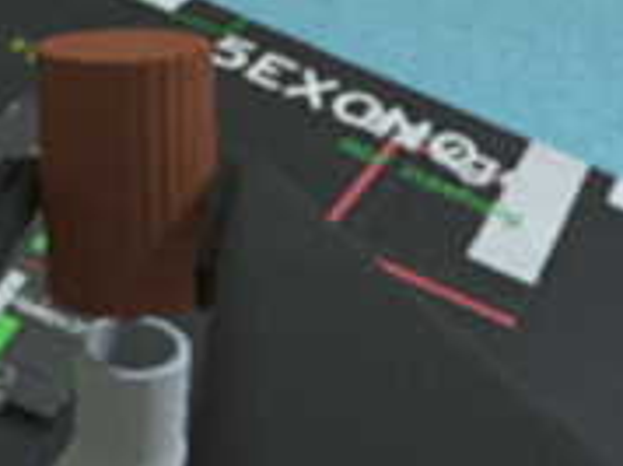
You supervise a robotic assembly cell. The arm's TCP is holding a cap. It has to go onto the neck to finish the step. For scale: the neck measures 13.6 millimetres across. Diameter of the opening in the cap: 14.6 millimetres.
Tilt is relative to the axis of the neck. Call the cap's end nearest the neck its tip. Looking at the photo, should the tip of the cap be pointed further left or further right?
It should be pointed further left.
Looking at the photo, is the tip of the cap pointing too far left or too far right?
It's pointing too far right.
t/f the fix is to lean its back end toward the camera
true
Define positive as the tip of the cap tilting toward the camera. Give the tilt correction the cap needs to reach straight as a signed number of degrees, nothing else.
-9
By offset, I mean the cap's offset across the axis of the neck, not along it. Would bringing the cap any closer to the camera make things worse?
Yes
